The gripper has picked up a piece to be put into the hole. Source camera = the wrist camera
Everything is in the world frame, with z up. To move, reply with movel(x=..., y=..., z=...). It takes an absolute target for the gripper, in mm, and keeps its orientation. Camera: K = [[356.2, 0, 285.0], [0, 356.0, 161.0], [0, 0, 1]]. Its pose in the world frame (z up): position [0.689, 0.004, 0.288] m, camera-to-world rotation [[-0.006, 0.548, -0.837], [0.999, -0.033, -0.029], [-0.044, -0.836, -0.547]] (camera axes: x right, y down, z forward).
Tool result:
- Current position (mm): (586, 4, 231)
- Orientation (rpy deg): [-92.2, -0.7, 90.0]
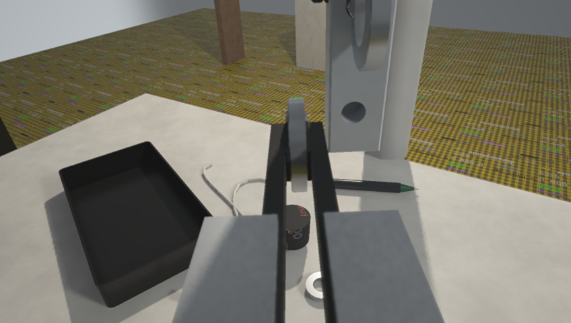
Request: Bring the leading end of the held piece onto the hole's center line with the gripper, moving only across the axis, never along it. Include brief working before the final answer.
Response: Now at (586, 4, 231)
Move by (0, 21, 0)
x: 586 + 0 = 586
y: 4 + 21 = 25
z: 231 + 0 = 231
Answer: movel(x=586, y=25, z=231)

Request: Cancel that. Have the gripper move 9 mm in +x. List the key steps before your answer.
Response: Now at (586, 4, 231)
Move by (9, 0, 0)
x: 586 + 9 = 595
y: 4 + 0 = 4
z: 231 + 0 = 231
Answer: movel(x=595, y=4, z=231)
